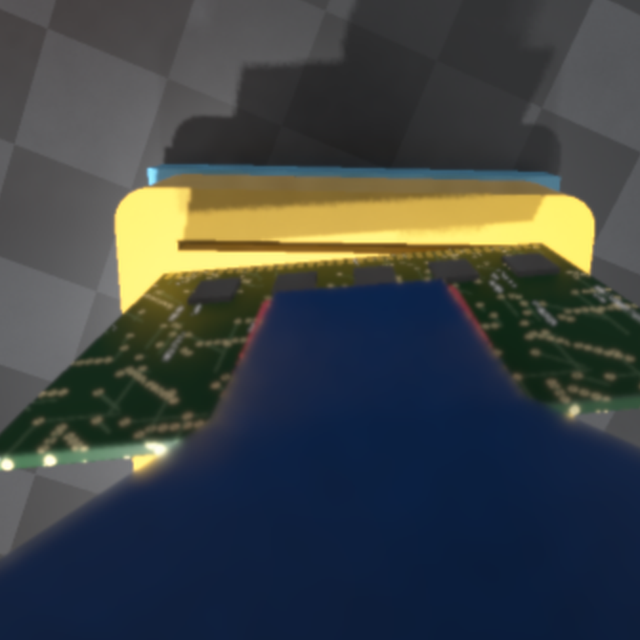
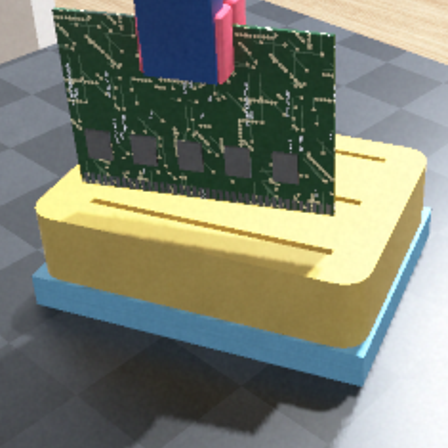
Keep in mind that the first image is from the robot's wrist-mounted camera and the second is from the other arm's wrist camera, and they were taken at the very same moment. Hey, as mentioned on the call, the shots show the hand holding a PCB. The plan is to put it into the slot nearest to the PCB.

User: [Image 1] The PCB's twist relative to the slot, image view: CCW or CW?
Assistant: CCW
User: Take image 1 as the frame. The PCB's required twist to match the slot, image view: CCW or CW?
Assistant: CW
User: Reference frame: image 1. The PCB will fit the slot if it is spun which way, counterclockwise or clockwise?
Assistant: clockwise
